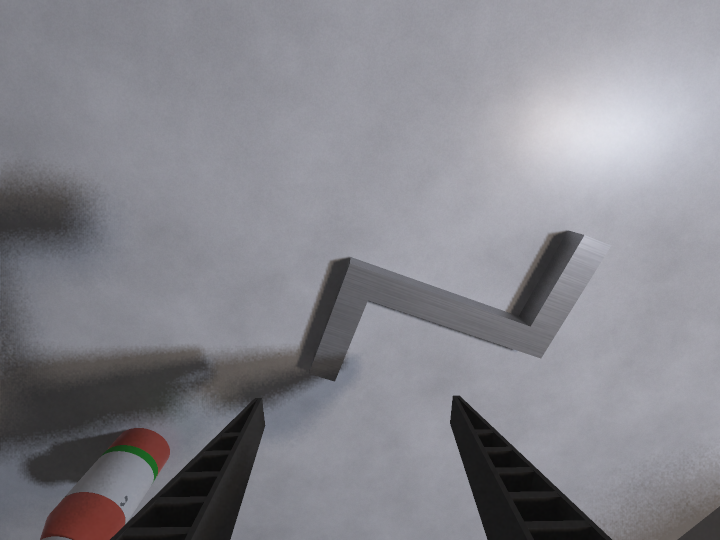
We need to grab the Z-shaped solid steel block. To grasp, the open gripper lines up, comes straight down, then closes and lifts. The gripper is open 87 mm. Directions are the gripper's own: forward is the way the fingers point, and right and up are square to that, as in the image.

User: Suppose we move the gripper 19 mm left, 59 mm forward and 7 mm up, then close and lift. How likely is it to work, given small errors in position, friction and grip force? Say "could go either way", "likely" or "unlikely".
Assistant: could go either way
